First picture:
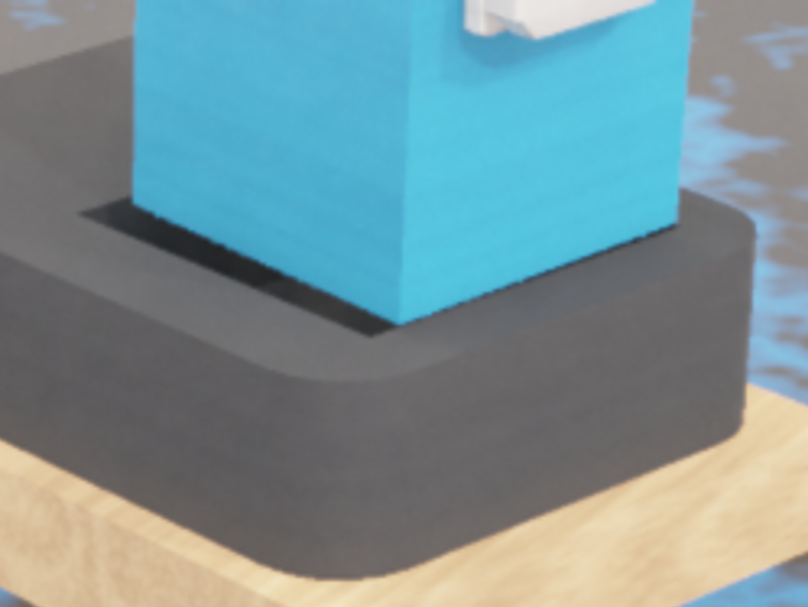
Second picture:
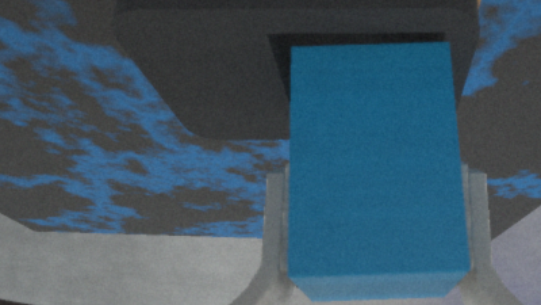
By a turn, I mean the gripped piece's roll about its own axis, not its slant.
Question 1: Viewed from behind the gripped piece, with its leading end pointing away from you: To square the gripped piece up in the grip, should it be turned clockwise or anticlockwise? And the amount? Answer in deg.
0°
